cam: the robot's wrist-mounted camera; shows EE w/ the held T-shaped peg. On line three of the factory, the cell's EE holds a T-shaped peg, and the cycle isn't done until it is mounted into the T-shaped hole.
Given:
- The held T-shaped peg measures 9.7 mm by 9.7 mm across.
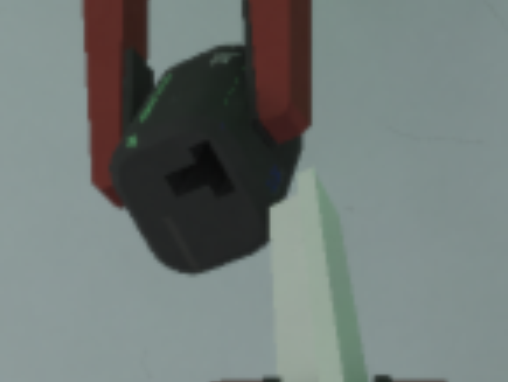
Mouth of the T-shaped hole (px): (196, 176)
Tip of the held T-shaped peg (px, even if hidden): (299, 203)
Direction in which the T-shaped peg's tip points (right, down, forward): [0.00, -0.28, 0.96]
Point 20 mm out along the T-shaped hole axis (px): (170, 229)
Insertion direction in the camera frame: [0.18, -0.37, 0.91]
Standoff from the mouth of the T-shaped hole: 9 mm
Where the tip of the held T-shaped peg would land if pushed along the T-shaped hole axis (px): (307, 178)
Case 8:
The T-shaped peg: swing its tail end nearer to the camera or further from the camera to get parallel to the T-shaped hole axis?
Further
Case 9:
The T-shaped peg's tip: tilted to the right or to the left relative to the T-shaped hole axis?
Left
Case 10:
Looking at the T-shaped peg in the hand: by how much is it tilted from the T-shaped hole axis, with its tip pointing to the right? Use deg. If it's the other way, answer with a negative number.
-8
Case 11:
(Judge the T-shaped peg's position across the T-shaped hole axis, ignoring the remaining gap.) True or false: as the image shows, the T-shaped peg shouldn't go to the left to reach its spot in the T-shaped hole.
False
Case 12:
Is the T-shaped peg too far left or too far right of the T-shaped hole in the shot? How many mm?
Right, 18 mm
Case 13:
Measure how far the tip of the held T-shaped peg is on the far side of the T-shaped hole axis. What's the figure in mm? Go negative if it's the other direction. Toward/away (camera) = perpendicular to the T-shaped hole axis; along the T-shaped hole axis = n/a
-8
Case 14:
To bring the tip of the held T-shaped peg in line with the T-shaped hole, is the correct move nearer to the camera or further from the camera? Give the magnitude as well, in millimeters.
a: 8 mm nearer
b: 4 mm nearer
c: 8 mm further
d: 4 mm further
c
